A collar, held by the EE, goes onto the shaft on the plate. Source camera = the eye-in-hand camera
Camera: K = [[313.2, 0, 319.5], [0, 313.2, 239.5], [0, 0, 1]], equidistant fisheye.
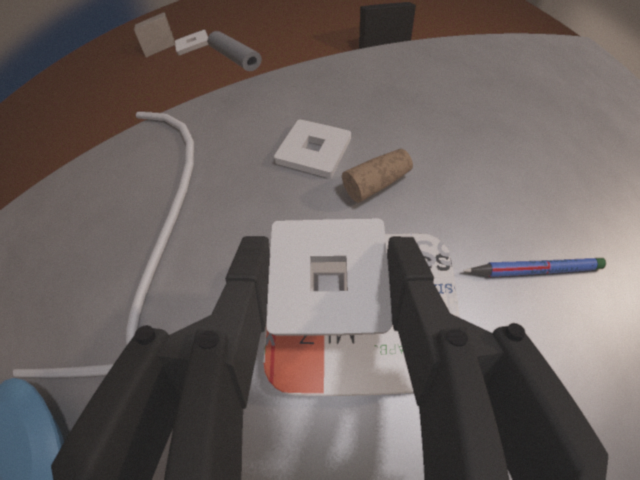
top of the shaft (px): (328, 285)
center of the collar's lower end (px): (328, 278)
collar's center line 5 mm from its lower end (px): (328, 274)
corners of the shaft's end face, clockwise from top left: (318, 275), (339, 275), (339, 294), (318, 294)
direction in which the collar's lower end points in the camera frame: [0.05, 0.40, 0.91]
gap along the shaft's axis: 1.5 mm
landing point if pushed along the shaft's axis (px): (329, 280)
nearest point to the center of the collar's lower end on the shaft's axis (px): (328, 283)

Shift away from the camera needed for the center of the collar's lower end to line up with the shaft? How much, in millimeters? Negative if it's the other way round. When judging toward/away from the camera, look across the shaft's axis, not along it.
-1.7
